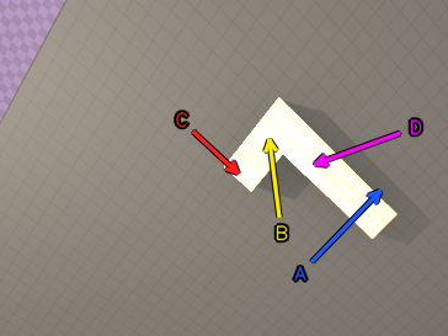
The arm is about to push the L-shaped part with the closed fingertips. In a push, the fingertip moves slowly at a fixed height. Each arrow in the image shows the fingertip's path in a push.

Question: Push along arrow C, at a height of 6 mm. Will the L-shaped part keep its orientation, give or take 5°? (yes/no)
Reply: no
